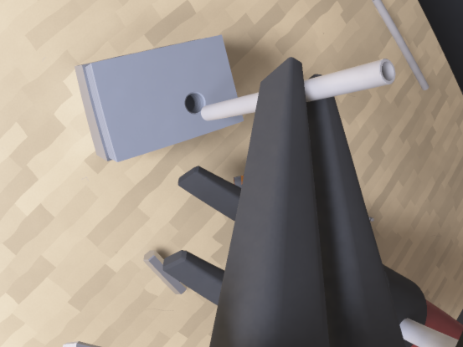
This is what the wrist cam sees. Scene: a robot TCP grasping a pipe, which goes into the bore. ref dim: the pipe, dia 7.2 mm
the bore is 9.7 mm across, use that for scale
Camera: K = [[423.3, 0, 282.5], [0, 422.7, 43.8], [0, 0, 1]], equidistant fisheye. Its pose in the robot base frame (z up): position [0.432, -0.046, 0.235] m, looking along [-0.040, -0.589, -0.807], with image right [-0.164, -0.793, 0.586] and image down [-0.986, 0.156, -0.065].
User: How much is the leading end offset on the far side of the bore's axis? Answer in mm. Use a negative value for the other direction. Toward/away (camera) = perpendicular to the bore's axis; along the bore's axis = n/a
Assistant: 2
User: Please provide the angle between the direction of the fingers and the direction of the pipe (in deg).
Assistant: 64°
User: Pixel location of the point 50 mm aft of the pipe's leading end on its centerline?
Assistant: (271, 99)
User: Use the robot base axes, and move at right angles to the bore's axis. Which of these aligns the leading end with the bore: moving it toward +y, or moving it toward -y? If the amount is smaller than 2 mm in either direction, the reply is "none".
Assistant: none
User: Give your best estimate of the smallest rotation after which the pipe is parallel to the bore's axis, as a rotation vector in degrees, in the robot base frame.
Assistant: [-4, -5, 0]
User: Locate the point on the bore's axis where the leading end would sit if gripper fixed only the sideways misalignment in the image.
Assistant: (202, 102)
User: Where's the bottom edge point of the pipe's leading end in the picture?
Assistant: (208, 120)
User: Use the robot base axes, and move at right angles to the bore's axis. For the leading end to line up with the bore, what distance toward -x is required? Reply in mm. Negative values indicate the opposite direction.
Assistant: -5
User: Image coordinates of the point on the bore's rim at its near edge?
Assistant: (185, 103)
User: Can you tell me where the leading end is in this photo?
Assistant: (207, 113)
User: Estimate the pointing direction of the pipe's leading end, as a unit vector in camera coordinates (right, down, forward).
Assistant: [-0.61, 0.24, 0.76]
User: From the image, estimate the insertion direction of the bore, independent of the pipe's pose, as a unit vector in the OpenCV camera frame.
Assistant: [-0.57, 0.15, 0.81]
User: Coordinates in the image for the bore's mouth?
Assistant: (195, 103)
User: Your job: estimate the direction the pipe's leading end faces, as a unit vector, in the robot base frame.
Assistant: [-0.16, 0.07, -0.98]
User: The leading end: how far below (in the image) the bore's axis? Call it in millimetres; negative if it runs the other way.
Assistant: 5
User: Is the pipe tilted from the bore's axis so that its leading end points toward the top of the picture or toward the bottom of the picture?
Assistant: Down
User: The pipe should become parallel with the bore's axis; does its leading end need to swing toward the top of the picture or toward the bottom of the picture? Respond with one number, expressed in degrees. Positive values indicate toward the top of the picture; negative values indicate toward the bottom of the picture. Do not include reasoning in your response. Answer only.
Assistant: 5
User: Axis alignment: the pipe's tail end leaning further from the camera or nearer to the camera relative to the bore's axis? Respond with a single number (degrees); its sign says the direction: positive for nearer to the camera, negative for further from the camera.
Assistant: -3
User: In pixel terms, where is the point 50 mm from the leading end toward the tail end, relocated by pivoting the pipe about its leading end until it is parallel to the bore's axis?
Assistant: (265, 112)
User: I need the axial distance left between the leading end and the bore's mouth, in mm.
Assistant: 9 mm
